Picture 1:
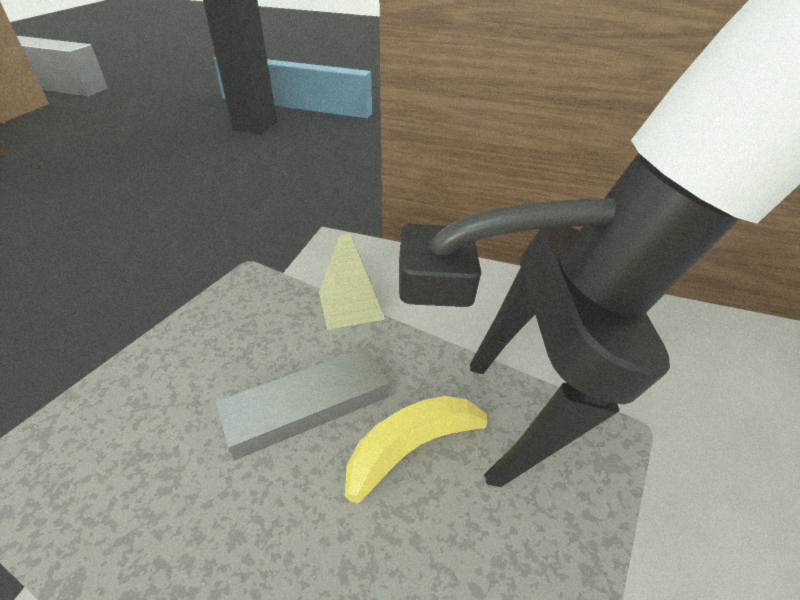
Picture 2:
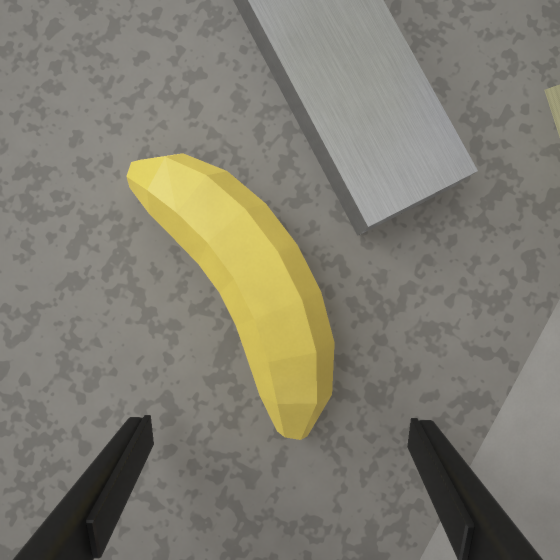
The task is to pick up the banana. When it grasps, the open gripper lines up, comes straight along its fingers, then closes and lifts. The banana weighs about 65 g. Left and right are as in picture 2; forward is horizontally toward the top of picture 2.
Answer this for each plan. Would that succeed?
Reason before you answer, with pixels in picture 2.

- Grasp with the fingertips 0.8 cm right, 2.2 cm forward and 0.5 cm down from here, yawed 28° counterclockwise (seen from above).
Open fingertips: (192, 421) and (408, 309)
Their height above the table: 0.8 cm
Way in: clear.
The fingers overlap it by 1.8 cm from their tips.
Width at the pads: 3.2 cm
Once gripped, the pads press on it head-on.
Weight: about 65 g
Center of mass: (247, 276)
The pads can hold that.
Answer: Yes.
